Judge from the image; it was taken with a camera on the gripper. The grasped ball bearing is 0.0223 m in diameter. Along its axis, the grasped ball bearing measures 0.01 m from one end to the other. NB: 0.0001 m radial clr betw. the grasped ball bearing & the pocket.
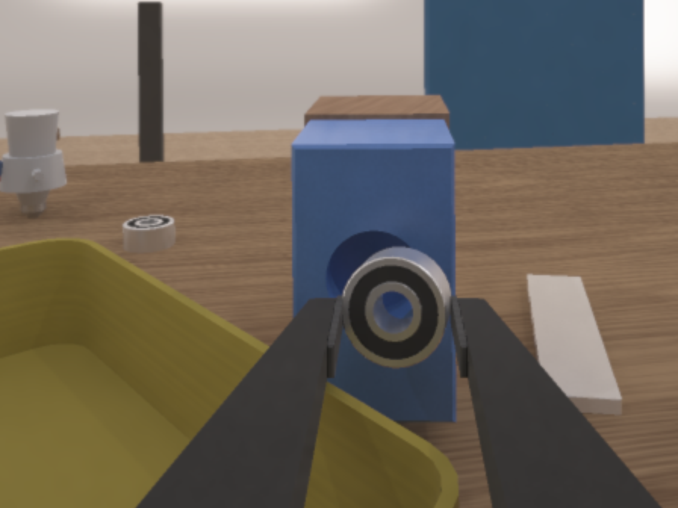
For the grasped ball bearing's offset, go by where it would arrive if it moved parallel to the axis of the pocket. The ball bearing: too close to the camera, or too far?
Too far
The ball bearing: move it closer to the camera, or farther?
Closer
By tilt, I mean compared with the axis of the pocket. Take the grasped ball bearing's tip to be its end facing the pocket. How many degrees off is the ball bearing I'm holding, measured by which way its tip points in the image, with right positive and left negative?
10°
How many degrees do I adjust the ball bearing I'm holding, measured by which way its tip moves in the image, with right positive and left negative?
-10°
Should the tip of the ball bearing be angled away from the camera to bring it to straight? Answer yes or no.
no
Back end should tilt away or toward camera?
away
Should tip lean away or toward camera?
toward
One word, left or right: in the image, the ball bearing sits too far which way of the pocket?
right
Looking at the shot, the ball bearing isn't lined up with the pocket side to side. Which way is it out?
Right
